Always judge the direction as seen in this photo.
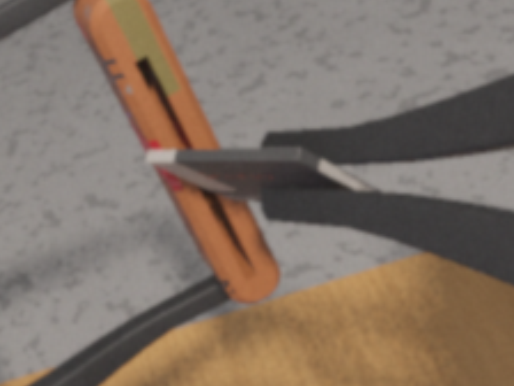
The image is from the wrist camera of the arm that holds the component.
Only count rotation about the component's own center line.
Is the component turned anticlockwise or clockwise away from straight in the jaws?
clockwise
